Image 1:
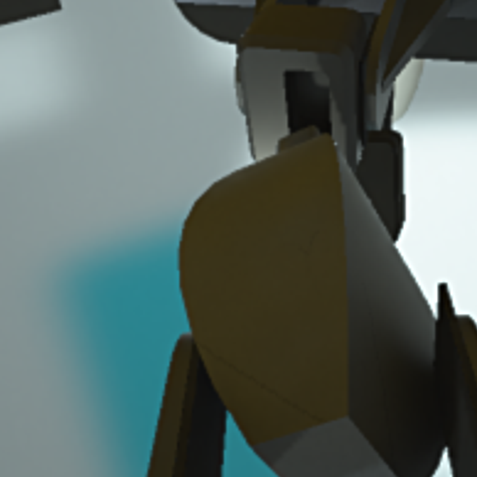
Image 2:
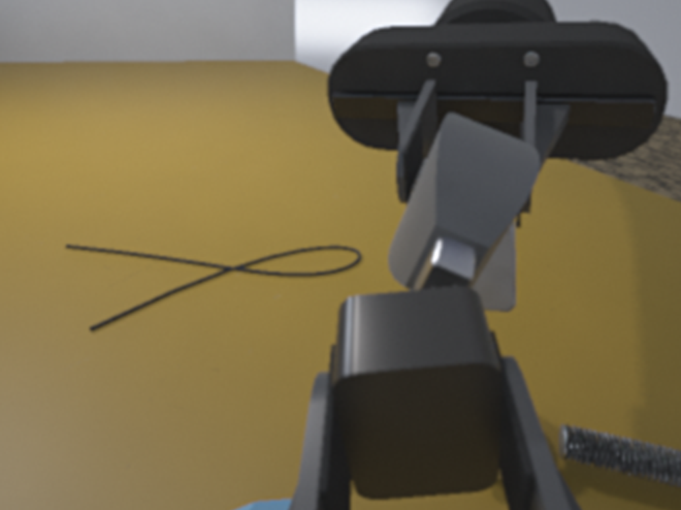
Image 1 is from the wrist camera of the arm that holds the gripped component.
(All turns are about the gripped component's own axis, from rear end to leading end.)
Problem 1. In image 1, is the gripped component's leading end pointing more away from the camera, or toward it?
away
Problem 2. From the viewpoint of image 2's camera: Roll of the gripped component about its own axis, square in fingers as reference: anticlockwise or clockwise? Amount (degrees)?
23° clockwise
